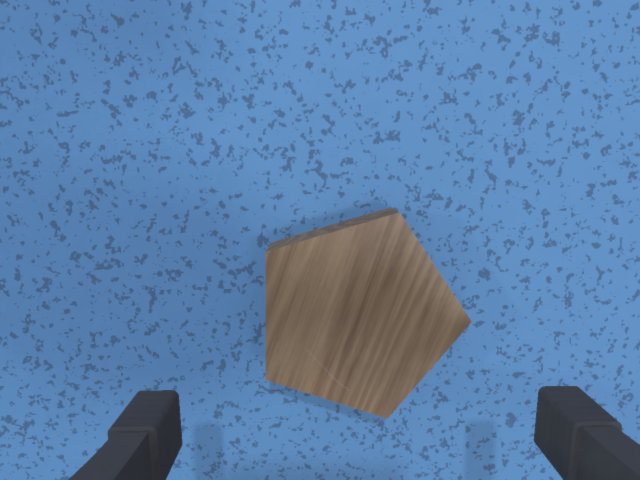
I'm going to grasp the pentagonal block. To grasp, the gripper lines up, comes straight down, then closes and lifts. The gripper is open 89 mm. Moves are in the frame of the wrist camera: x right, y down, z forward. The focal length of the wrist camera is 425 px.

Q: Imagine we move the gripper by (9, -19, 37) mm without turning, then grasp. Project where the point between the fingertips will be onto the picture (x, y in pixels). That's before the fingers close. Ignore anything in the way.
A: (376, 314)

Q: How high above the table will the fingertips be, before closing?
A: 9 mm

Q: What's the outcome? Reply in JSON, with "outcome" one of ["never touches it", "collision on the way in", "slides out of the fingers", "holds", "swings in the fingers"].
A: {"outcome": "holds"}

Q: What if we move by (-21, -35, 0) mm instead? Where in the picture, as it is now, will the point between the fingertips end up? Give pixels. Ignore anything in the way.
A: (276, 278)

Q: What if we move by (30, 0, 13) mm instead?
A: (460, 397)

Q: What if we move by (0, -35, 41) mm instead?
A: (347, 267)

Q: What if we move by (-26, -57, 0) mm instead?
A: (254, 191)

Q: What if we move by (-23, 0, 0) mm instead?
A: (266, 416)

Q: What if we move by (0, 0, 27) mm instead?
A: (351, 380)
